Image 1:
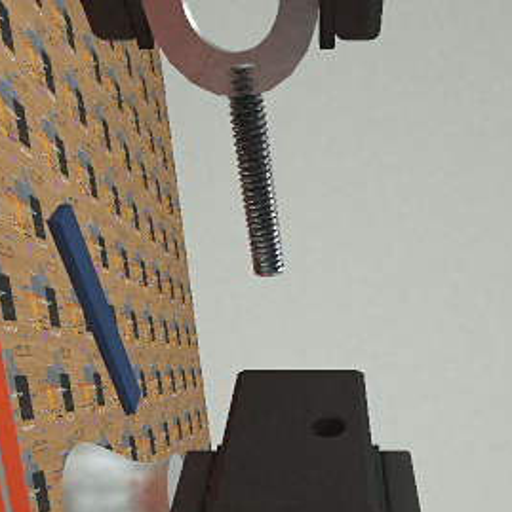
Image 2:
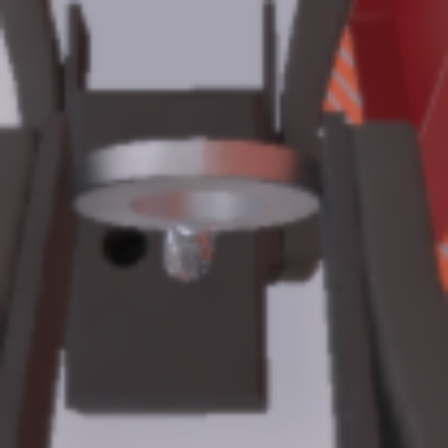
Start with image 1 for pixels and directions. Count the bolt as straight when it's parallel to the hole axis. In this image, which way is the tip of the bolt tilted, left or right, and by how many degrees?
Right, 4 degrees
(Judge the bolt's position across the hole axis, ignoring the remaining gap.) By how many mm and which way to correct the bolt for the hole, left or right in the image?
8.9 mm right
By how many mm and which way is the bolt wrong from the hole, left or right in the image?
8.9 mm left
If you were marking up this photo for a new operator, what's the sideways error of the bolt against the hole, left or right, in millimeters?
Left, 8.9 mm
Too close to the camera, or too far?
Too far.
